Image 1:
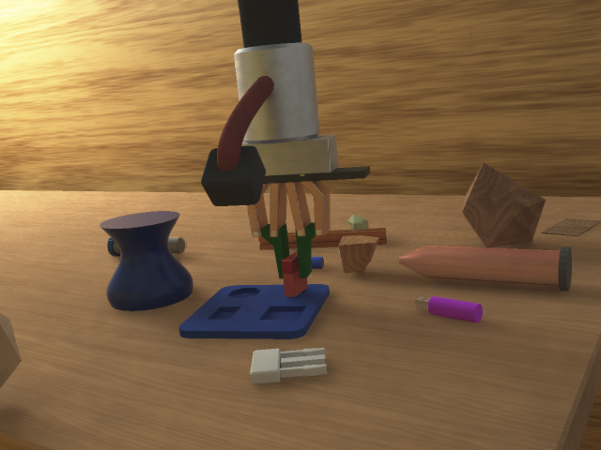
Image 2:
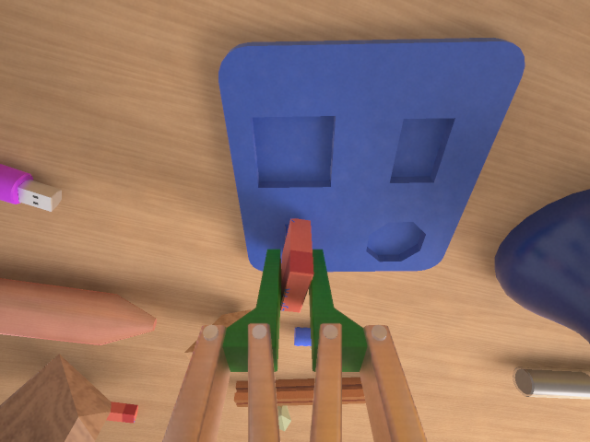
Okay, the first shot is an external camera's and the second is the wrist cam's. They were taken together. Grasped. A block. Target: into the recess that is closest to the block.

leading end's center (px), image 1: (296, 292)
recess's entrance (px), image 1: (298, 292)
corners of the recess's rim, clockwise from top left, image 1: (296, 287), (307, 287), (300, 297), (288, 297)
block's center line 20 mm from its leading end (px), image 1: (294, 269)
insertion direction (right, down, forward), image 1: [0.09, 0.97, 0.21]
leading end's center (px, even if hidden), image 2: (295, 238)
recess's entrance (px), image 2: (295, 244)
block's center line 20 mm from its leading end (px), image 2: (295, 272)
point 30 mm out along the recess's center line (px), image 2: (295, 297)
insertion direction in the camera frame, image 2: [0.00, -0.65, 0.76]
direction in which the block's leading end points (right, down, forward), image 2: [0.00, -0.65, 0.76]
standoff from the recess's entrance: 1.4 mm
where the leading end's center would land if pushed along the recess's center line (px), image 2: (295, 236)
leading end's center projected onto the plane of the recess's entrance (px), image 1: (296, 294)

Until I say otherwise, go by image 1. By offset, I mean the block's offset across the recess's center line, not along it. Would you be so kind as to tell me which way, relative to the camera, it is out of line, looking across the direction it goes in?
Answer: Toward the camera

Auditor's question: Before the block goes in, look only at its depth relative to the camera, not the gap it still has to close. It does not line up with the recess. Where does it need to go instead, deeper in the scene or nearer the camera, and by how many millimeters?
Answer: Deeper in the scene, 5.0 mm

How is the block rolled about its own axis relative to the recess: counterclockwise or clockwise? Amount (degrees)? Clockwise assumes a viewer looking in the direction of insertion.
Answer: 11.8° clockwise

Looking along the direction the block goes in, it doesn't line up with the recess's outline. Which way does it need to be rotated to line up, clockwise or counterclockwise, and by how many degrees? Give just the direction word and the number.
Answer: counterclockwise 11.8

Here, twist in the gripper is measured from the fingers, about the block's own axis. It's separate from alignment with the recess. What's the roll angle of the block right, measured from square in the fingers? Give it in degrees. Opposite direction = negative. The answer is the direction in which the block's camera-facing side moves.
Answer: -10.8

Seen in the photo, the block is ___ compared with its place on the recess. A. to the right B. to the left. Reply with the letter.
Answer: B

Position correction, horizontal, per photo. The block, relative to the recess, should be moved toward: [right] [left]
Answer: Right
